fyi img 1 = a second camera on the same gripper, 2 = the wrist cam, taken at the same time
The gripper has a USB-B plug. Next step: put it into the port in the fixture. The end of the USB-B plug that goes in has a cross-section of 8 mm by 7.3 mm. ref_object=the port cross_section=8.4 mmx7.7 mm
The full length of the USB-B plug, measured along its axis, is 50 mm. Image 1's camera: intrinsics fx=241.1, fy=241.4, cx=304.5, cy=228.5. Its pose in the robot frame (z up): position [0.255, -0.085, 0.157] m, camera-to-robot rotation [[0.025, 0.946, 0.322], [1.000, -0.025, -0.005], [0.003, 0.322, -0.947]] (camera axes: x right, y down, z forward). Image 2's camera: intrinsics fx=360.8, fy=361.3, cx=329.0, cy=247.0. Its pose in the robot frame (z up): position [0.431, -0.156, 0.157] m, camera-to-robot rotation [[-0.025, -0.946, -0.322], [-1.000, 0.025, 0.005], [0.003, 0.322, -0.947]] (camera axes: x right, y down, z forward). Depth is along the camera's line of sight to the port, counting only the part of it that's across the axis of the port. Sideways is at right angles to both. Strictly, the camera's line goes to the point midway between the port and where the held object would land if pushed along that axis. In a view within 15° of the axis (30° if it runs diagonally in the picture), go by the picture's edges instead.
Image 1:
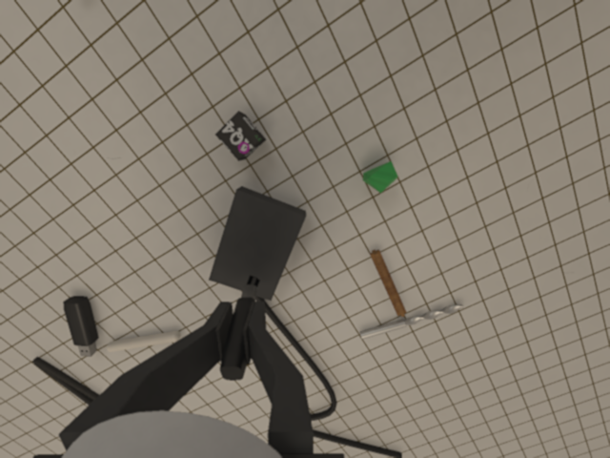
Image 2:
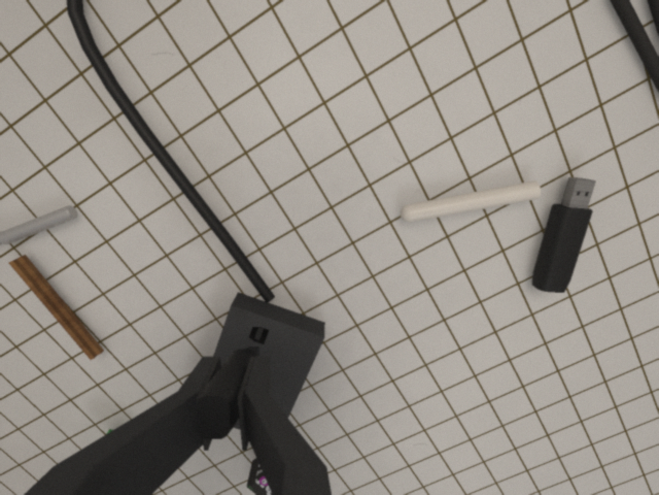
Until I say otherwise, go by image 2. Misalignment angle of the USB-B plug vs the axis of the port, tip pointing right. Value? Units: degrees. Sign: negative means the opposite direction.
5
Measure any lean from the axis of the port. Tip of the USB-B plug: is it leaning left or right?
Right.
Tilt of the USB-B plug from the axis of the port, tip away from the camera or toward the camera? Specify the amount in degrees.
away, 15 degrees
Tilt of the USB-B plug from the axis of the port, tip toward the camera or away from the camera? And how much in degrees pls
away, 15 degrees
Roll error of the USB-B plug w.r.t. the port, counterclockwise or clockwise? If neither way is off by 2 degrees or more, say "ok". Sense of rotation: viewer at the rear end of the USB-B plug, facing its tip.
counterclockwise
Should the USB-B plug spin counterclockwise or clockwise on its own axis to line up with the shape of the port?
clockwise
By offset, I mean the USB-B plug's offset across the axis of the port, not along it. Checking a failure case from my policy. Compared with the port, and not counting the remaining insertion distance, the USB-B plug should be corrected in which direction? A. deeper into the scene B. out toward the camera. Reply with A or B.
B
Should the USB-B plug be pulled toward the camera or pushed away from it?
pulled
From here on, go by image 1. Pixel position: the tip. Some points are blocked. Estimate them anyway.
[250, 288]
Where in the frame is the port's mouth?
[253, 281]
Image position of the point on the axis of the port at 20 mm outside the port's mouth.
[246, 299]
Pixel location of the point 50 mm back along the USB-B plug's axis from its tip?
[231, 373]
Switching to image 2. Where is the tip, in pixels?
[251, 355]
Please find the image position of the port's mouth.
[258, 334]
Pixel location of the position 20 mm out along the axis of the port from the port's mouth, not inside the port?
[249, 362]
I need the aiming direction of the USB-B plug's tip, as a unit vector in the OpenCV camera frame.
[0.00, -0.06, 1.00]
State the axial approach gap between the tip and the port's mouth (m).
0.012 m
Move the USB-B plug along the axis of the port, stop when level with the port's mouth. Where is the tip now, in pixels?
[256, 339]
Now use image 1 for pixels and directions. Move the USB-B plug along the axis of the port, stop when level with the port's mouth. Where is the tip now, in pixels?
[254, 278]
